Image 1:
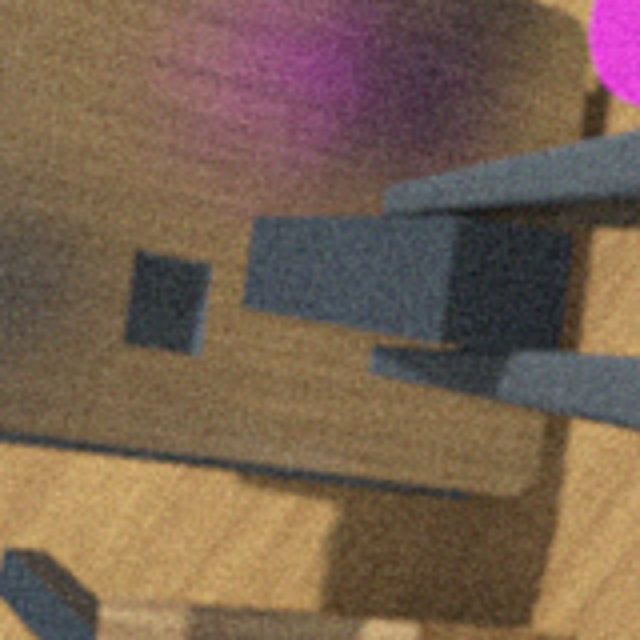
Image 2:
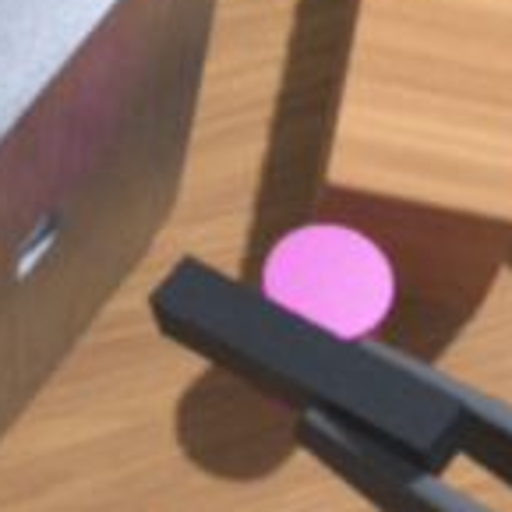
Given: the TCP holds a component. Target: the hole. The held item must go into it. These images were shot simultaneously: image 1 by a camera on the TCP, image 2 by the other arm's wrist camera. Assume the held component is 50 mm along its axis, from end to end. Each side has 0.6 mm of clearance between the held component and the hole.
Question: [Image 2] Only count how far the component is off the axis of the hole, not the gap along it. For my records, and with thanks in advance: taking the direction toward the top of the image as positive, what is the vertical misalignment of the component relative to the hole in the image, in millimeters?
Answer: +3.8 mm
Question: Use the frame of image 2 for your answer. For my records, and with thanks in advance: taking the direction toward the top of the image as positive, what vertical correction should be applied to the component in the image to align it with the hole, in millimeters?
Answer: -3.8 mm
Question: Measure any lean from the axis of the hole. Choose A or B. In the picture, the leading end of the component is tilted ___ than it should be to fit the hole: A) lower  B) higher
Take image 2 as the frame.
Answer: A
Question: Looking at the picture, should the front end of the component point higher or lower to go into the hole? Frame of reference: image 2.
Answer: higher
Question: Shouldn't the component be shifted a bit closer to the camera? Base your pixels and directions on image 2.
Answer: Yes
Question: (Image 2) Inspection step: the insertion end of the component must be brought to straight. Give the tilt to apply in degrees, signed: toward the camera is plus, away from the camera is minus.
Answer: 19.3°
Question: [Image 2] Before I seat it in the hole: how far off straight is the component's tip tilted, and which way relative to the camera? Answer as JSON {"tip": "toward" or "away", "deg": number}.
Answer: {"tip": "away", "deg": 19.3}
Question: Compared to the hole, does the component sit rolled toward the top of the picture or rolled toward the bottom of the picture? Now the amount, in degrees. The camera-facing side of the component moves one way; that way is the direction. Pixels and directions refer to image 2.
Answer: Down, 2.4 degrees
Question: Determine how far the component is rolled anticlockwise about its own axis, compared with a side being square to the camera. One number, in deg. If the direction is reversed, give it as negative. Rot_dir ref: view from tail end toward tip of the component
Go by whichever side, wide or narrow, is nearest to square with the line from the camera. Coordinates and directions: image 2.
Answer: -23.9
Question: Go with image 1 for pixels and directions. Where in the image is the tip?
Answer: [291, 267]
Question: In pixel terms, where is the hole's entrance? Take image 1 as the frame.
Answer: [168, 303]
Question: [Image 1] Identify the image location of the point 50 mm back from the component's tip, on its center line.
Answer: [505, 288]
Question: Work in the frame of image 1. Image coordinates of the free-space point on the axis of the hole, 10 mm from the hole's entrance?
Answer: [219, 305]
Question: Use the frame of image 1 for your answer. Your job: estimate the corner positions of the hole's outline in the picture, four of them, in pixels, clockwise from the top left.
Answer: [135, 248], [213, 264], [200, 357], [121, 344]
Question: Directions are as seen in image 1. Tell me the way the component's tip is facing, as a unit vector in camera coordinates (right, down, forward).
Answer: [-0.22, -0.07, 0.97]
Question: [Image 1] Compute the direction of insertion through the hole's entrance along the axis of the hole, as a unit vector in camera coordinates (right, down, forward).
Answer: [-0.54, -0.03, 0.84]
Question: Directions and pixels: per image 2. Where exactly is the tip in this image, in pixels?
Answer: [173, 293]
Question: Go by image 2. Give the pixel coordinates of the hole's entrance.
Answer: [40, 238]
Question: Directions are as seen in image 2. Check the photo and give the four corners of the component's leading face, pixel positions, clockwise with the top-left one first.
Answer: [186, 253], [198, 289], [159, 333], [146, 298]
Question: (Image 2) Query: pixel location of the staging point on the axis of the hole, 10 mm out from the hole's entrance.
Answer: [94, 272]
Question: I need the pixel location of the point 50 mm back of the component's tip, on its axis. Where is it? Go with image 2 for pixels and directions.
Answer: [446, 443]
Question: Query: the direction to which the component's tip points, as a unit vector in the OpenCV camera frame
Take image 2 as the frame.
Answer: [-0.71, -0.45, 0.54]
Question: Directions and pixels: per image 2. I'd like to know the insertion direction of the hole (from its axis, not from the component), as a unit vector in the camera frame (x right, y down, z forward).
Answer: [-0.81, -0.54, 0.23]
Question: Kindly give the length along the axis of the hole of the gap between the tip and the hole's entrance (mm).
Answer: 21.8 mm
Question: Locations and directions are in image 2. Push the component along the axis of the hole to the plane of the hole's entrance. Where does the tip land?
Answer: [56, 219]
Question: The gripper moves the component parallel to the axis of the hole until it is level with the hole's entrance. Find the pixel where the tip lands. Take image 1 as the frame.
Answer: [173, 267]
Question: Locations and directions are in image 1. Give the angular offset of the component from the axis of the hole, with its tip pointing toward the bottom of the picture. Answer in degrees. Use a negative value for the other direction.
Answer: -2.2
